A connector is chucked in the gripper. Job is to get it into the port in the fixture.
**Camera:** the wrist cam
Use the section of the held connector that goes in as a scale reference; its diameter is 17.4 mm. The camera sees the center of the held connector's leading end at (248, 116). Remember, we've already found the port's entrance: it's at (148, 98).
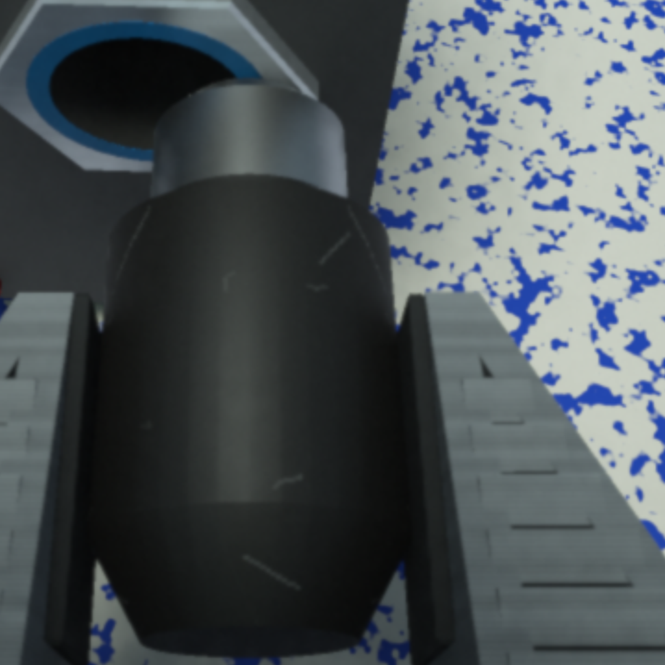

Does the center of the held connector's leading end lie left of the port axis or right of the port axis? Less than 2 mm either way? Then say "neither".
right

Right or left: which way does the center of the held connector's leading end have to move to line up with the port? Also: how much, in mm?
left, 9.4 mm

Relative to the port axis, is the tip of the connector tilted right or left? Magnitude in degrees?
left, 2°

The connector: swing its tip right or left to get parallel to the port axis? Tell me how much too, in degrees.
right, 2°

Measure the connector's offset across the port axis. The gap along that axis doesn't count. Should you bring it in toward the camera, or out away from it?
In toward the camera

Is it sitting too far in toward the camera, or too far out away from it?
Too far out away from it

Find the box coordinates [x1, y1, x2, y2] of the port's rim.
[48, 37, 245, 150]

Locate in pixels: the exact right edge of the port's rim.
(246, 105)

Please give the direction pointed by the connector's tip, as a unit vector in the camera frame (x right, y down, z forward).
[0.00, -0.86, 0.51]

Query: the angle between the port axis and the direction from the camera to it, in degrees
56°

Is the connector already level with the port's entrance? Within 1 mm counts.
yes

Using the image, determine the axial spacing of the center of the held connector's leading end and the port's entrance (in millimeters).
0.4 mm

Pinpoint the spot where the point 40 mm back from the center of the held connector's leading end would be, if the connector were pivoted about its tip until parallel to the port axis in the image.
(228, 563)

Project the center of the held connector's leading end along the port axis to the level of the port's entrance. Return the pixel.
(249, 113)

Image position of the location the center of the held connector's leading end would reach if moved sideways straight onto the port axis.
(147, 101)

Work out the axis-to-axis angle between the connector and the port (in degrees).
2°
